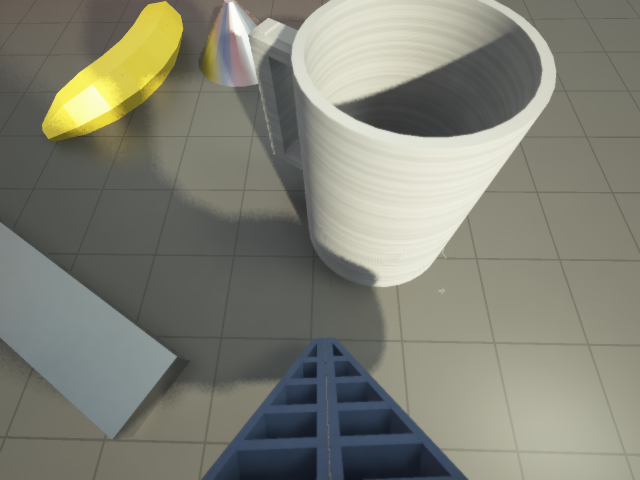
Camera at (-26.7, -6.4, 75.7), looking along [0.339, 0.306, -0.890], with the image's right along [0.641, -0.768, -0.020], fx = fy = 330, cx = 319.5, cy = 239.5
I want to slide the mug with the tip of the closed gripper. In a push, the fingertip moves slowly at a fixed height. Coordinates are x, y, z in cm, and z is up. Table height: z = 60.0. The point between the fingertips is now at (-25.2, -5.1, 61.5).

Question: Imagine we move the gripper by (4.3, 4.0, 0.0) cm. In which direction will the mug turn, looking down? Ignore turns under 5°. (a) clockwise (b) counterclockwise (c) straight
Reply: a

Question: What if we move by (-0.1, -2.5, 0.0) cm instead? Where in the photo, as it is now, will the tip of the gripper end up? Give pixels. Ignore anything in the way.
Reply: (374, 399)
